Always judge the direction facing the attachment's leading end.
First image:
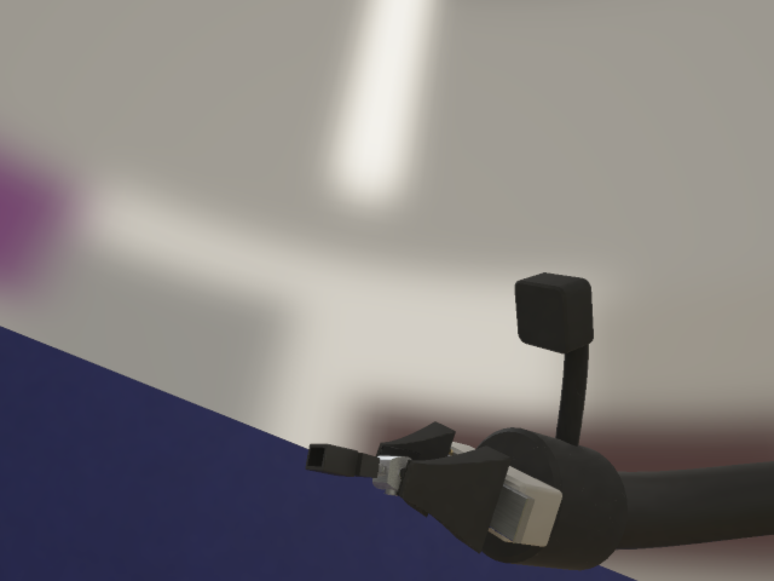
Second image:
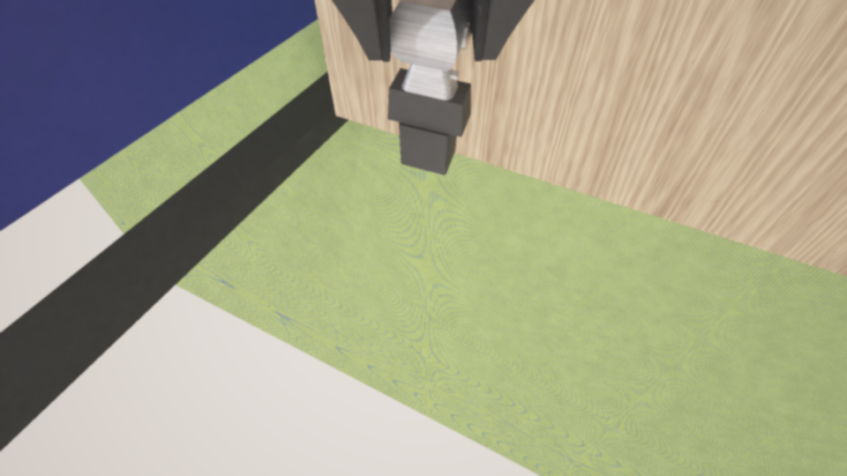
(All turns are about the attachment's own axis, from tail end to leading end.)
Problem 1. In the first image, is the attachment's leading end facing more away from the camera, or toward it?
Toward

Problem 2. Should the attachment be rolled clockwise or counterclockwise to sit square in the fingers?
Clockwise

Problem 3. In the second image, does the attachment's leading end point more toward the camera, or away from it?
Away

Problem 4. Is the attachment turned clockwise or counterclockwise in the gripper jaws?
Counterclockwise
